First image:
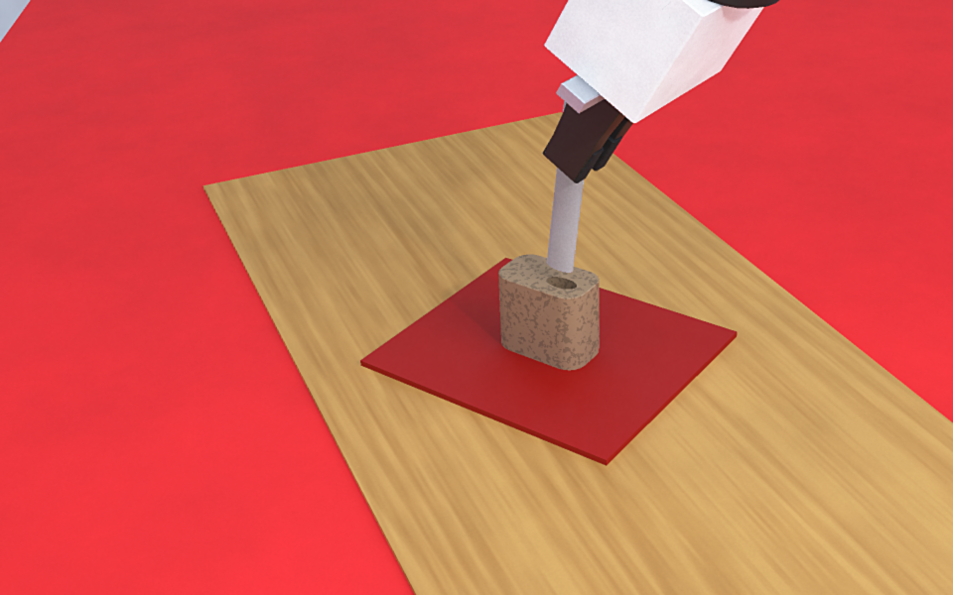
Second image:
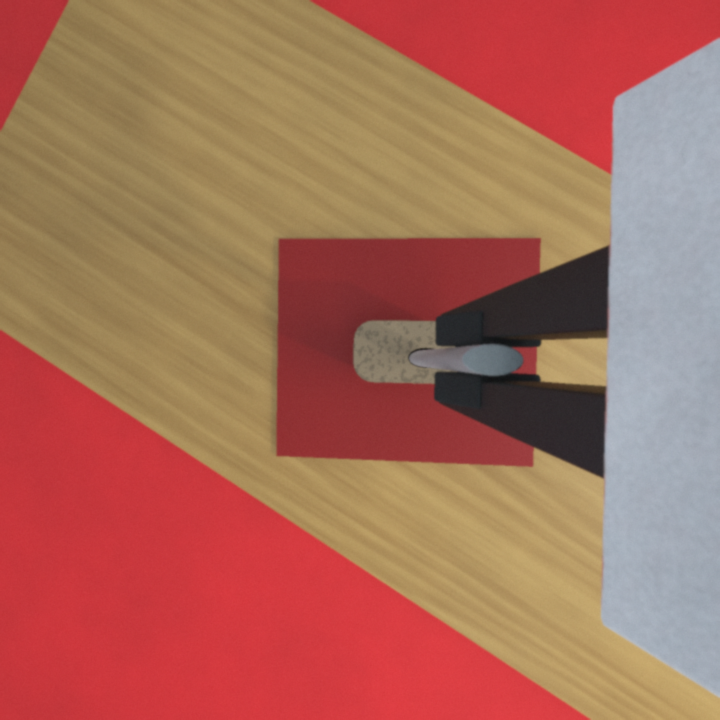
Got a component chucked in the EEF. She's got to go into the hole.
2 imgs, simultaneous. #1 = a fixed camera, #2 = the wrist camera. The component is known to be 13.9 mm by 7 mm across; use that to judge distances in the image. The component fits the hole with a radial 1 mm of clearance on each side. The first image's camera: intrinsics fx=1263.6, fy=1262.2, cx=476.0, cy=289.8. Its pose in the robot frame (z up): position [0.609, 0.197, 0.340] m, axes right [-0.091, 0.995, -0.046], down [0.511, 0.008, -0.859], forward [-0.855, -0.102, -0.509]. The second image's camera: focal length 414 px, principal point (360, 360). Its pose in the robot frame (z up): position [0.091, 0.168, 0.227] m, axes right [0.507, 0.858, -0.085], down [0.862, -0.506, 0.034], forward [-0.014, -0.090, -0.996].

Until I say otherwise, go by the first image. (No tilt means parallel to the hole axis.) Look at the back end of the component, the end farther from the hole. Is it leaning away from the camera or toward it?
Toward it
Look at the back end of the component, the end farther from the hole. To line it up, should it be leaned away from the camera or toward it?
Away
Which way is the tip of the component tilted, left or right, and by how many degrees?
Left, 6 degrees
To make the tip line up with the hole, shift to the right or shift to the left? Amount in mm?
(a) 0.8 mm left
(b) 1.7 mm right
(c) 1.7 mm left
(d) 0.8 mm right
d
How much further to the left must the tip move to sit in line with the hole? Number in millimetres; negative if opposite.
-0.8
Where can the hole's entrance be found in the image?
(561, 282)
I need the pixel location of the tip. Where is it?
(559, 266)
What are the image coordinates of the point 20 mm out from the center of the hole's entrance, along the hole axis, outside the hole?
(561, 245)
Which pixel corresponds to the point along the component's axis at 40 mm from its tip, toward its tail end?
(568, 190)
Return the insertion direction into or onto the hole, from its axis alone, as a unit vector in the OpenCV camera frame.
[0.05, 0.86, 0.51]
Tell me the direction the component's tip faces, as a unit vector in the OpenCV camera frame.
[-0.06, 0.84, 0.55]
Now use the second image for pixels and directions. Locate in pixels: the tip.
(425, 358)
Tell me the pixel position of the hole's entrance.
(426, 357)
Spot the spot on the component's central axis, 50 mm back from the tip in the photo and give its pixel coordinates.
(456, 359)
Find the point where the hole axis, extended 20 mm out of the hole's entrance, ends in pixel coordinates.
(429, 359)
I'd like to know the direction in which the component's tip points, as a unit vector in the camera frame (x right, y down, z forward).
[-0.03, -0.01, 1.00]
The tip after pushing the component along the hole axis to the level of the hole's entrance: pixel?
(424, 357)
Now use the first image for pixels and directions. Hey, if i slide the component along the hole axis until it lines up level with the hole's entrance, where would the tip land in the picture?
(559, 282)
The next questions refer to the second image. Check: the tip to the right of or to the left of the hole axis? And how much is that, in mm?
Left, 0.9 mm
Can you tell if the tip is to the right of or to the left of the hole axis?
Left
